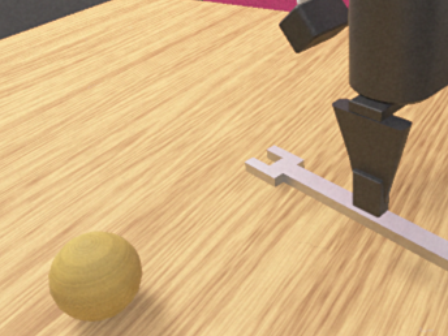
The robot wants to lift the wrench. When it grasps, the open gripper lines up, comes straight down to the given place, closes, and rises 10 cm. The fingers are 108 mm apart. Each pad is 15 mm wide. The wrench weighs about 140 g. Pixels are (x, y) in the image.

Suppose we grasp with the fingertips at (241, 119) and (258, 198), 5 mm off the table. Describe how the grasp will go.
It slips out of the fingers as they lift.
